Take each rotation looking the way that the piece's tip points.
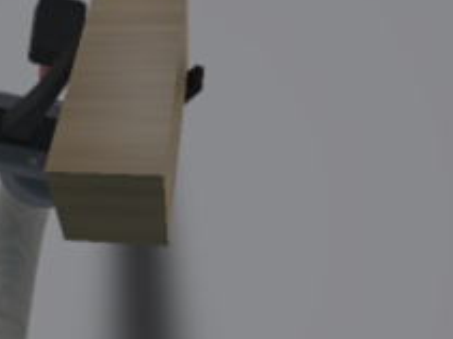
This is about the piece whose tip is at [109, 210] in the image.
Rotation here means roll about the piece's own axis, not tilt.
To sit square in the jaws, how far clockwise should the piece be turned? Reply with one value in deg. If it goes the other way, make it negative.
-25
